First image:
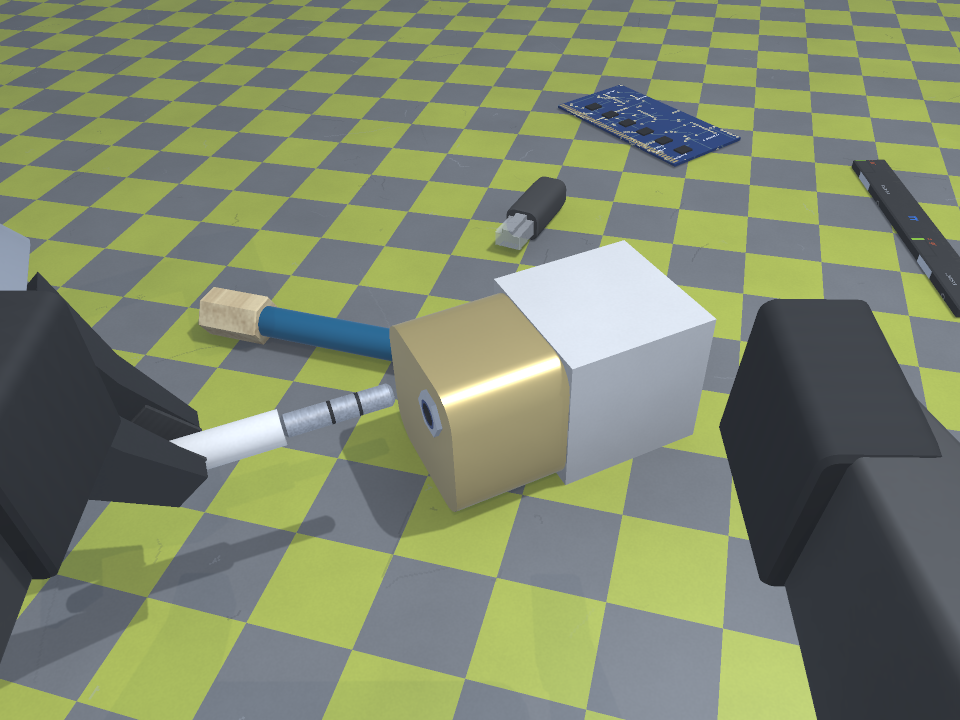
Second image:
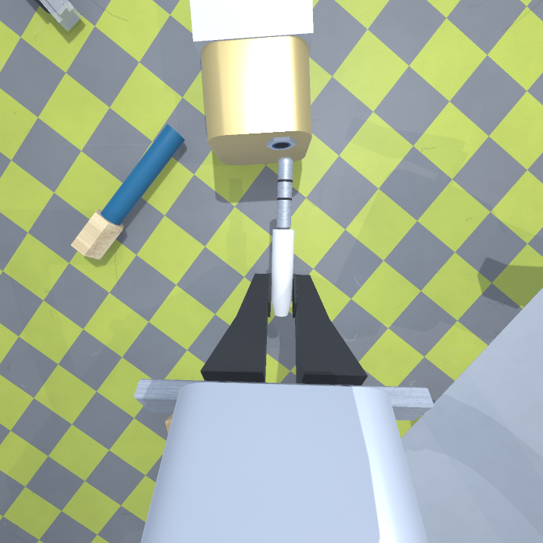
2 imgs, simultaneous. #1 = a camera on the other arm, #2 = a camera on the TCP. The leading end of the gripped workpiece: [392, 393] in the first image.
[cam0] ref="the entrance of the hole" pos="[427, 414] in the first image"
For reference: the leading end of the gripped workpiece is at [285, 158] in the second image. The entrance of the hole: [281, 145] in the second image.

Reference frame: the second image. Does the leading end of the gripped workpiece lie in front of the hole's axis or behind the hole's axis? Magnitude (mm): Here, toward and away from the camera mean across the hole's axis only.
In front, 13.0 mm

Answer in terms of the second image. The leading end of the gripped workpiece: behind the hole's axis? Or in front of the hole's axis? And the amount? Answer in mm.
In front, 13.0 mm

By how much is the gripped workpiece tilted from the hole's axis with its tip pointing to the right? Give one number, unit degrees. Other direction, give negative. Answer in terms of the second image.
+4.6

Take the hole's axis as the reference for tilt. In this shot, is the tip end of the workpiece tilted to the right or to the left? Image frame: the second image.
It's tilted to the right.

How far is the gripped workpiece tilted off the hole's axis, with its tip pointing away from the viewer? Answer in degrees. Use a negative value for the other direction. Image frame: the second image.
-1.8

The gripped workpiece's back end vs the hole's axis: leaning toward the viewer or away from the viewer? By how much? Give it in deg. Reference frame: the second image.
Away, 1.8°

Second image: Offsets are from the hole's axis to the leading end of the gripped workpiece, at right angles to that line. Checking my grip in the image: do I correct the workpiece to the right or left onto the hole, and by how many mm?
Left, 1.7 mm

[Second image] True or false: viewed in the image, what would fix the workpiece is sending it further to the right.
False
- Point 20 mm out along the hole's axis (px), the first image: [360, 437]
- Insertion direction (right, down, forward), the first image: [0.90, -0.30, 0.31]
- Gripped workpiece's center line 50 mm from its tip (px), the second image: [282, 273]
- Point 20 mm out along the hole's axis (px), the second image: [283, 189]
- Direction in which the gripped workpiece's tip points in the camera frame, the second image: [0.02, -0.99, -0.16]
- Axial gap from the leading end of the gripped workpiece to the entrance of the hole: 9.6 mm
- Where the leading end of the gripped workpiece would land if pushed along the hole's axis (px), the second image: [284, 134]
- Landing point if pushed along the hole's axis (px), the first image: [425, 382]

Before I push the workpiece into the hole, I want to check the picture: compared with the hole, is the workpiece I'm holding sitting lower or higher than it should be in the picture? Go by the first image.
higher
